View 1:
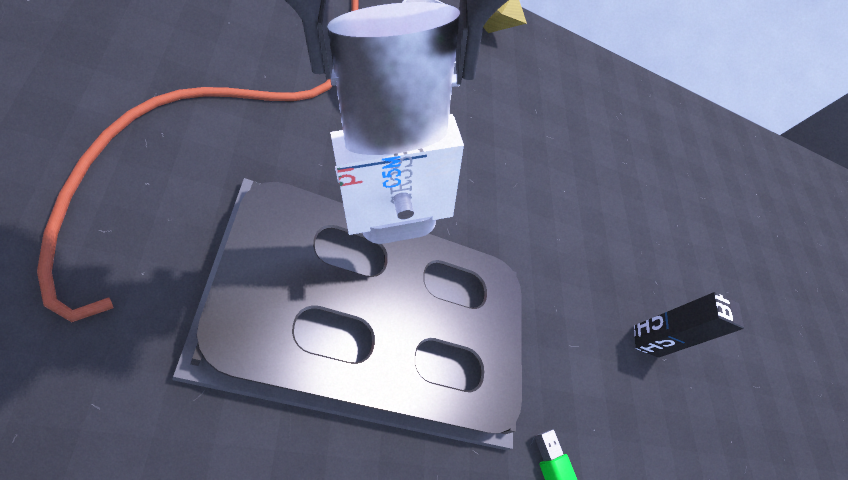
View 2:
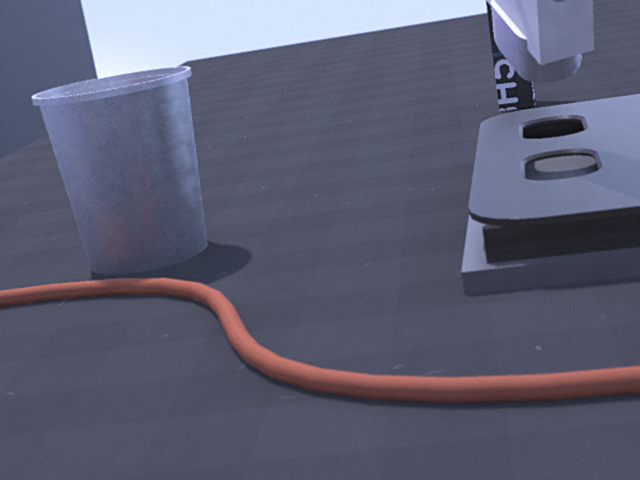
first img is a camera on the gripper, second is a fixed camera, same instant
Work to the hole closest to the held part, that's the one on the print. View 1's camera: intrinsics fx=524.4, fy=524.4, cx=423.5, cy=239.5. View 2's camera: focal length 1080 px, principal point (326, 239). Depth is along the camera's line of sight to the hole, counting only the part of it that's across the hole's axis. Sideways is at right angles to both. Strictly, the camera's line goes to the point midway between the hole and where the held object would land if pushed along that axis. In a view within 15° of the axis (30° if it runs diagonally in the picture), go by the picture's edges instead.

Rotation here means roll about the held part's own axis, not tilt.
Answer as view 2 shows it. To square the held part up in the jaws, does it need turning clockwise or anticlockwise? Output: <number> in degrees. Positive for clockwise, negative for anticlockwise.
+14
